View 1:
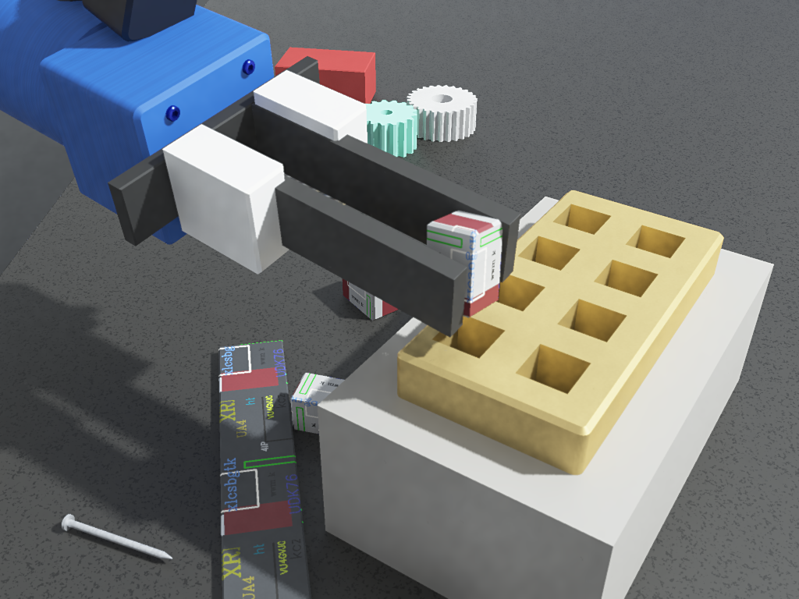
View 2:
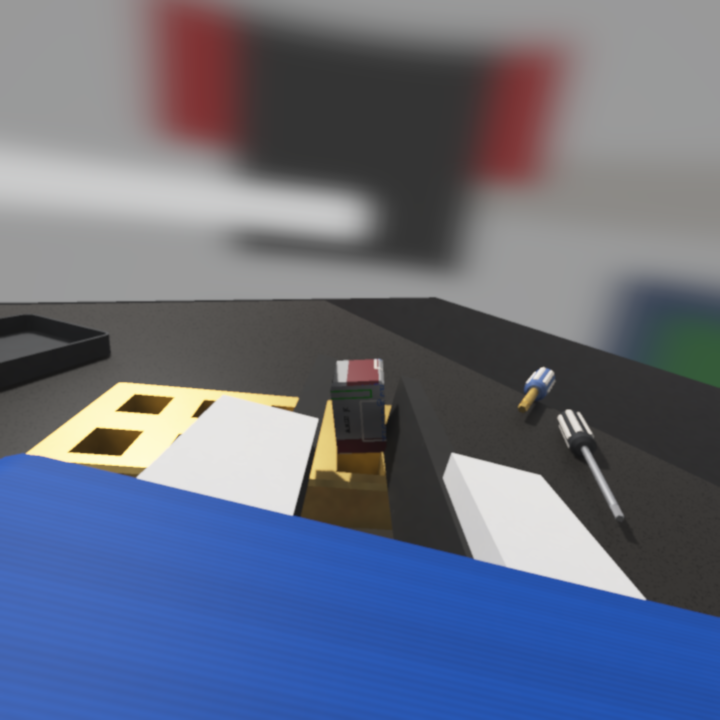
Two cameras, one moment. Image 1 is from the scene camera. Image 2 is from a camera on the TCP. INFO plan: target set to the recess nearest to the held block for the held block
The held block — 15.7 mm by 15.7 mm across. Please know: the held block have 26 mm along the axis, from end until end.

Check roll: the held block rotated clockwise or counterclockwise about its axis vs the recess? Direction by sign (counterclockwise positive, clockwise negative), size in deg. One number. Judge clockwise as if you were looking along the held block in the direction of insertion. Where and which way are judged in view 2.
-4

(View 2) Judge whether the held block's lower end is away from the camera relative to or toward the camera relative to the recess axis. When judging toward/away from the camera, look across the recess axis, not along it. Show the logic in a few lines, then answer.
View 2: lower end at (362, 439), recess at (359, 459)
View 1: lower end at (461, 304), recess at (468, 334)
Let g be the gap along the axis, d the offset away from view 2's camera, and s the offset to the right in view 2
s ≈ 0.0 mm
In view 2 it looks 6.5 mm out along the axis: 0.84 g + 0.54 d = 6.5
In view 1 it looks 8.9 mm out along the axis: 0.79 g - 0.34 d - 0.51 s = 8.9
Solving: g = 9.9 mm, d = -3.3 mm
=> Toward

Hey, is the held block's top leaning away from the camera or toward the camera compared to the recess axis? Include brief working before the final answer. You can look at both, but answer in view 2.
If it were straight, the held block would be seen about 60° from end-on
It's seen about 53° from end-on
Its top leans 60 - 53 = 7° toward the camera, so its lower end points away from the camera
=> Toward

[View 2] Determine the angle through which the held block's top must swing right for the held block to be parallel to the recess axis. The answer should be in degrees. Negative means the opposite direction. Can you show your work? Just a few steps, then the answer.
Lower end at (362, 439)
20 mm back along its center line: (358, 388)
If it were straight, that would be at (369, 384)
The difference has a component of 10.5 px left
At about 3.18 px/mm, that's 10.5 / 3.18 = 3.3 mm
Its top leans asin(3.3 / 20) = 9° that way, so its lower end points right
=> +9

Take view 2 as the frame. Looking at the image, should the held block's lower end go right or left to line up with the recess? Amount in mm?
0.0 mm

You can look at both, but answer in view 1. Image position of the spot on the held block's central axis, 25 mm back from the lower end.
(465, 225)

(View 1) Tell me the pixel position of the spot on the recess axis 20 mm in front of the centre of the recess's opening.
(472, 280)

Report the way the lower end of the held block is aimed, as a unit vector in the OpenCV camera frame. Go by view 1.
[-0.01, 0.92, 0.40]

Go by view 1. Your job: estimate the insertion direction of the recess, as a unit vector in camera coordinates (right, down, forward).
[-0.01, 0.82, 0.58]

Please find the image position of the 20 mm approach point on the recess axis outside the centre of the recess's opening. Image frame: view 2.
(366, 408)

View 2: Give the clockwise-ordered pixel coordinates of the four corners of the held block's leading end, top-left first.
(343, 428), (382, 426), (383, 452), (340, 454)

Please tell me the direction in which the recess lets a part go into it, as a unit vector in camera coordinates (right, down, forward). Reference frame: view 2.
[-0.11, 0.94, 0.33]

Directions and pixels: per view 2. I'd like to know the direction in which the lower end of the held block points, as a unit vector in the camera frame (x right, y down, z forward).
[0.06, 0.90, 0.44]

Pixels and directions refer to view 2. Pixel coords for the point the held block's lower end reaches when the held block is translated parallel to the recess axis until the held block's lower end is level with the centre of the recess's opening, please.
(359, 465)

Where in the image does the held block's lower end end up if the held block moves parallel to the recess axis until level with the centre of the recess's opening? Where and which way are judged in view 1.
(460, 330)

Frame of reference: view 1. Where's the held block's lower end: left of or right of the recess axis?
Left

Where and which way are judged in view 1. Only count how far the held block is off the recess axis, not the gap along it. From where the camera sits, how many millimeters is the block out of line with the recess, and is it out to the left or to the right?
2.7 mm, to the left
